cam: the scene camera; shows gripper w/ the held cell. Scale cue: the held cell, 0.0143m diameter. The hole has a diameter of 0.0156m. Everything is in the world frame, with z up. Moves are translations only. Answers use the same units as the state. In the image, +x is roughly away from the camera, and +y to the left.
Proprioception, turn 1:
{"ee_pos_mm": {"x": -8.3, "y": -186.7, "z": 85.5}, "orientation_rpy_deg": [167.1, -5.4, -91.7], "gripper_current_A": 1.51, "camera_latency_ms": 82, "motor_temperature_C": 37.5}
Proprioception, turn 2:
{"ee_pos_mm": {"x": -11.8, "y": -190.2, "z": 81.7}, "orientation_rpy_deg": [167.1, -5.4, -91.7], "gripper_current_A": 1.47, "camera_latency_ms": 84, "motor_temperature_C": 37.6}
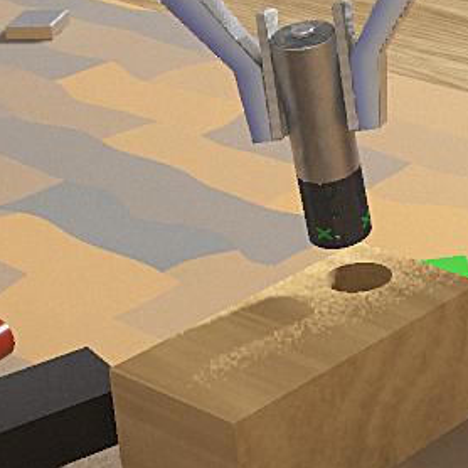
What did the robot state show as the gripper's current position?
{"x": -11.8, "y": -190.2, "z": 81.7}
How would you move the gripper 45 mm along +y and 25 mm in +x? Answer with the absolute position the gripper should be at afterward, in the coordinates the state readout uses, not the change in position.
{"x": 13.2, "y": -145.2, "z": 81.7}
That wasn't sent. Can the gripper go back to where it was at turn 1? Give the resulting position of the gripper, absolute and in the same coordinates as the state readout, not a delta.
{"x": -8.3, "y": -186.7, "z": 85.5}
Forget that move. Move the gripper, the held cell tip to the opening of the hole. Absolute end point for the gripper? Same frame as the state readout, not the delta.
{"x": -8.7, "y": -192.9, "z": 69.2}
